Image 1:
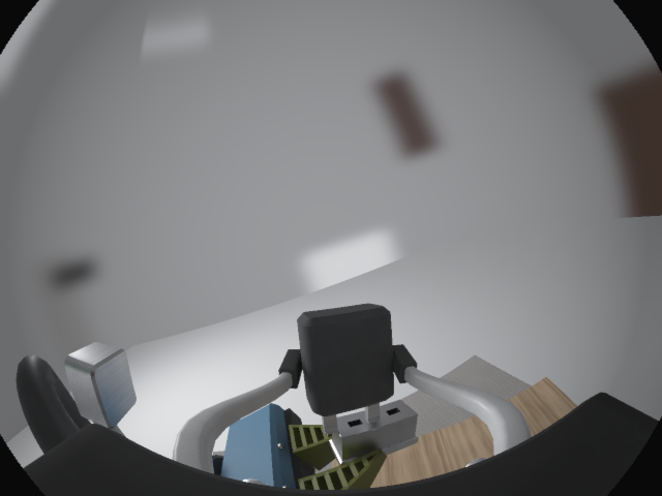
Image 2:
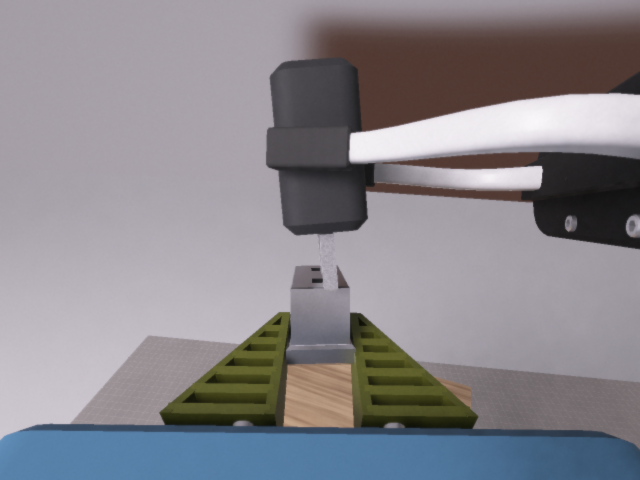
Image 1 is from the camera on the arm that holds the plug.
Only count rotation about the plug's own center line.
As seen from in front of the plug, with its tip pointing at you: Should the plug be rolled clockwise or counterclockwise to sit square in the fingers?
Counterclockwise
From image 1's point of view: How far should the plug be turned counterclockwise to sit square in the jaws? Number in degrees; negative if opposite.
-17
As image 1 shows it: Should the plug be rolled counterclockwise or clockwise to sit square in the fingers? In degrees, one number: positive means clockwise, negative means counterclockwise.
17
